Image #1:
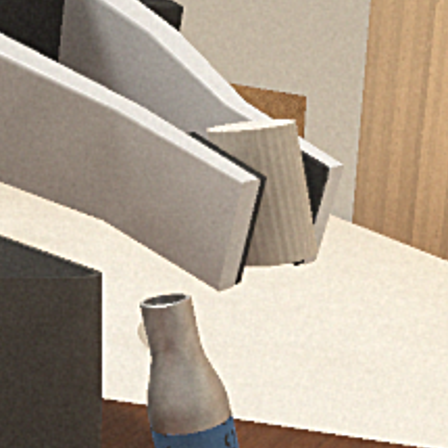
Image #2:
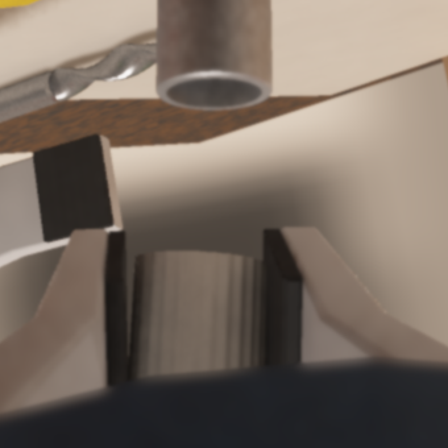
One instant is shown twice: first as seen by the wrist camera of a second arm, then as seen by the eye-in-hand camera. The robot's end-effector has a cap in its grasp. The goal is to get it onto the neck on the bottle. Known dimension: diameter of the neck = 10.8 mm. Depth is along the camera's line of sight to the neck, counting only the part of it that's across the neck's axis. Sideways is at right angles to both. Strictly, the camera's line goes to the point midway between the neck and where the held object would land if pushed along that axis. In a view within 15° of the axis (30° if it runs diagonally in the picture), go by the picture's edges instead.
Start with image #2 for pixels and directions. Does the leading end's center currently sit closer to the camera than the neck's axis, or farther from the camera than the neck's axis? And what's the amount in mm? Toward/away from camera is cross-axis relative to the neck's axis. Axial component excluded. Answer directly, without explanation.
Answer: farther, 33 mm

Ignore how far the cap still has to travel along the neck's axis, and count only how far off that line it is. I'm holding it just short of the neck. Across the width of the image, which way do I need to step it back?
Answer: To the right.

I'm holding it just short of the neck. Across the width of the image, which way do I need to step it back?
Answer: To the right.

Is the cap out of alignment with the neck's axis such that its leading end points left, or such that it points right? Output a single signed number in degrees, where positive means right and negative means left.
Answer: 2

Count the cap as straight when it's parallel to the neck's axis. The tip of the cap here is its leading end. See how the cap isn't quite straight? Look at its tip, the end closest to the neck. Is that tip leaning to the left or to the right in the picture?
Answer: Right
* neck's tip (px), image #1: (165, 299)
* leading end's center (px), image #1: (276, 255)
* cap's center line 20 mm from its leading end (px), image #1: (256, 151)
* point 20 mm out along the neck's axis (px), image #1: (144, 206)
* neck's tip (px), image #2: (213, 93)
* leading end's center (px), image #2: (201, 261)
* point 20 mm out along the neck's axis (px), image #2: (214, 310)
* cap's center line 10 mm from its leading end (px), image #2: (197, 345)
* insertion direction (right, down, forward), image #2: [0.03, -0.97, 0.25]
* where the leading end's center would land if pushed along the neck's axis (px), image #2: (201, 174)
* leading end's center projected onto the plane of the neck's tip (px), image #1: (285, 309)
